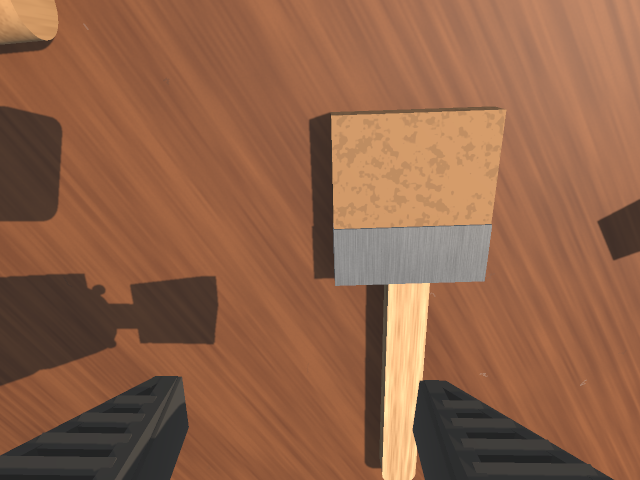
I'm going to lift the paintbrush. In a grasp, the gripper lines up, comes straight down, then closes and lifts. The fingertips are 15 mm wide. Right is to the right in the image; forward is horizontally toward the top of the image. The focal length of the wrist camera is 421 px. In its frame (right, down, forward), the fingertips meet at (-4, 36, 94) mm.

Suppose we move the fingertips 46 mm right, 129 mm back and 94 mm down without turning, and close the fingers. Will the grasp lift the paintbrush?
Yes

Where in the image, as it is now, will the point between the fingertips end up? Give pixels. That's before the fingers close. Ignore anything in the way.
(396, 457)

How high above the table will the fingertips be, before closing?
7 mm
